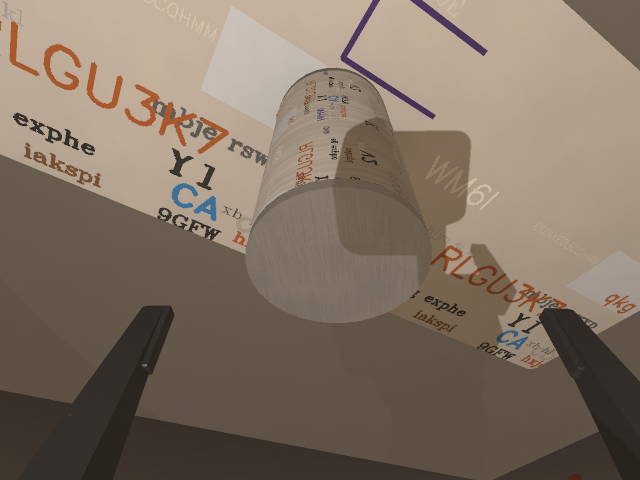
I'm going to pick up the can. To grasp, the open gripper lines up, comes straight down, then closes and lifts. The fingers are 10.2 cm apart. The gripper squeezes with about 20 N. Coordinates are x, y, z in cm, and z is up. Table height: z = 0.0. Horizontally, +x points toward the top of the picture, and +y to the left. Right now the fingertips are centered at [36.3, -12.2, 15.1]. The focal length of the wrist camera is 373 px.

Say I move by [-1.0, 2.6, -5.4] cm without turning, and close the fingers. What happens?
A finger hits the can on the way in.

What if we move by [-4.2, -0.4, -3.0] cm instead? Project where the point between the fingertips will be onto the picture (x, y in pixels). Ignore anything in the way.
[355, 318]

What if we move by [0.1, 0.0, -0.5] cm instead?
[355, 295]

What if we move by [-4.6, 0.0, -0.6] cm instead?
[347, 377]

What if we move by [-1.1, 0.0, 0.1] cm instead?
[354, 338]

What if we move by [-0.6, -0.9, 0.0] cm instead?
[386, 325]

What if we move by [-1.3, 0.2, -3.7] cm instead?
[343, 256]

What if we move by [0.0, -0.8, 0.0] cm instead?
[386, 311]
